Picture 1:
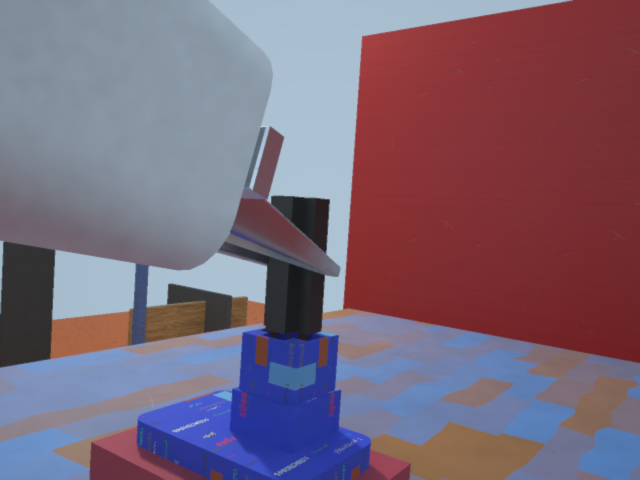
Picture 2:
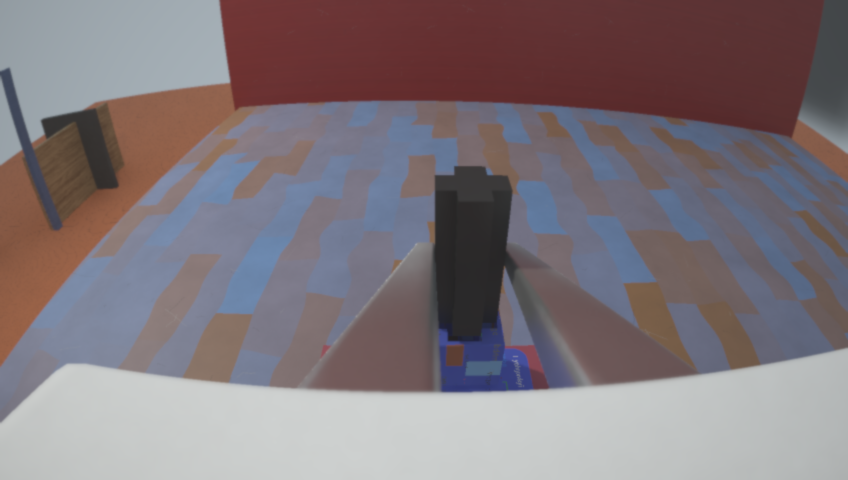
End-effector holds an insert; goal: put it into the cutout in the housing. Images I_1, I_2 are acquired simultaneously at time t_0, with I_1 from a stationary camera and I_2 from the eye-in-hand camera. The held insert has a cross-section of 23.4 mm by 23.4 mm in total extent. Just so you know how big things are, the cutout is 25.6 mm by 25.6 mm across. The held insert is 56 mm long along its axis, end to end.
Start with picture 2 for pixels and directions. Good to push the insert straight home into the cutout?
Yes. It's lined up and straight, so guide it straight in.

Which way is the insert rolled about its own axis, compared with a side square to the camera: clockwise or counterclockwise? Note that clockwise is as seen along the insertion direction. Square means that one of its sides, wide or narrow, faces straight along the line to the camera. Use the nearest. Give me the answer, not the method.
counterclockwise
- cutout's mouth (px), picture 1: (291,333)
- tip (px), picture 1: (292,328)
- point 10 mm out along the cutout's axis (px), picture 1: (293,310)
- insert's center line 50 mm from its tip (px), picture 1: (299,211)
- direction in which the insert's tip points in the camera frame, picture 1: [-0.06, 1.00, 0.04]
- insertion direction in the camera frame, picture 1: [-0.07, 1.00, 0.04]
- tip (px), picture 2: (464,313)
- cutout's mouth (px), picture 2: (462,316)
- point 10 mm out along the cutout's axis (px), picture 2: (464,297)
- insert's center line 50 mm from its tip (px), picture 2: (472,198)
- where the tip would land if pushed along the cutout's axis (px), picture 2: (464,317)
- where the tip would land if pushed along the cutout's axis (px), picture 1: (291,333)
